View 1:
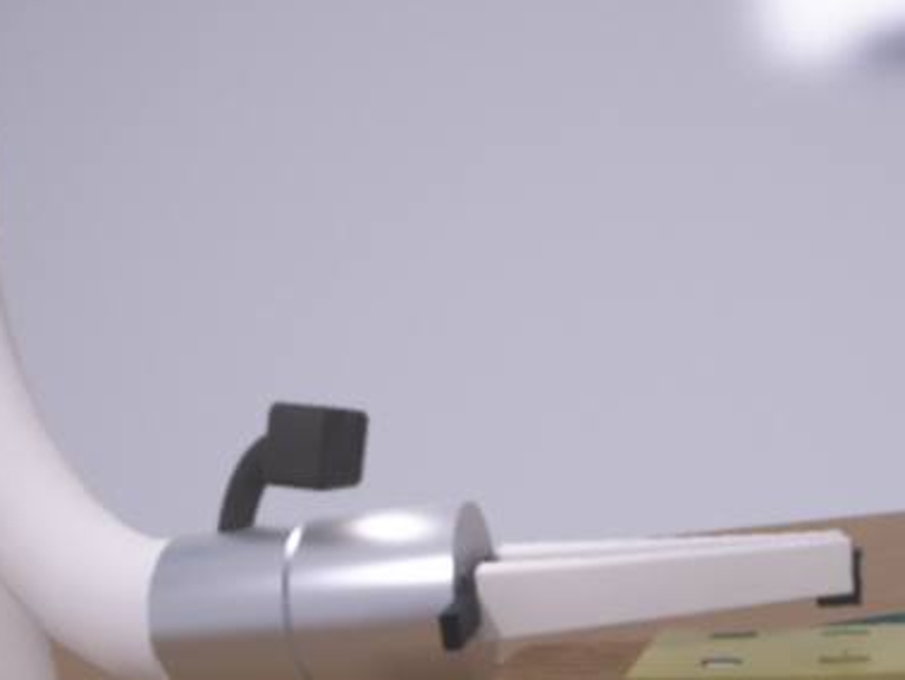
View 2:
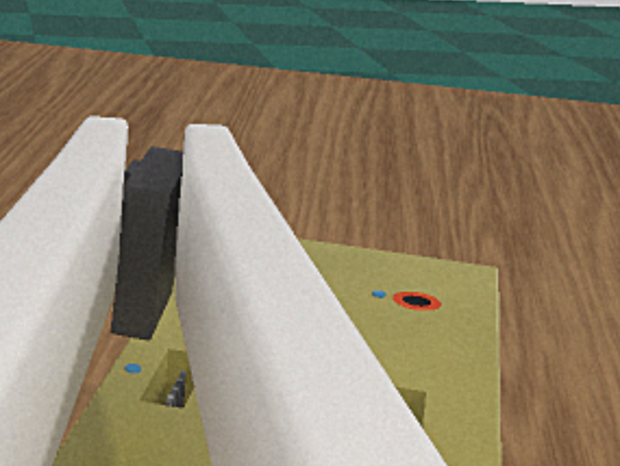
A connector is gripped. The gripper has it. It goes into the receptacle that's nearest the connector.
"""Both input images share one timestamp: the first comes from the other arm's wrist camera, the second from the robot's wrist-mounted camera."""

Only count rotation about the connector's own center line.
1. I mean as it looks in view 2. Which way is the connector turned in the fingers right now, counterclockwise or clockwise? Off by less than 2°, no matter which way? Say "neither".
clockwise
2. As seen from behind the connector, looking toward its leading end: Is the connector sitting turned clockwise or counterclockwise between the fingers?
clockwise
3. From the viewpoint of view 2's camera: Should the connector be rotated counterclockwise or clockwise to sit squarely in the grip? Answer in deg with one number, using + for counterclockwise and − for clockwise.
9
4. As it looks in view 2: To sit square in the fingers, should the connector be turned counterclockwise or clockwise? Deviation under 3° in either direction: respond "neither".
counterclockwise
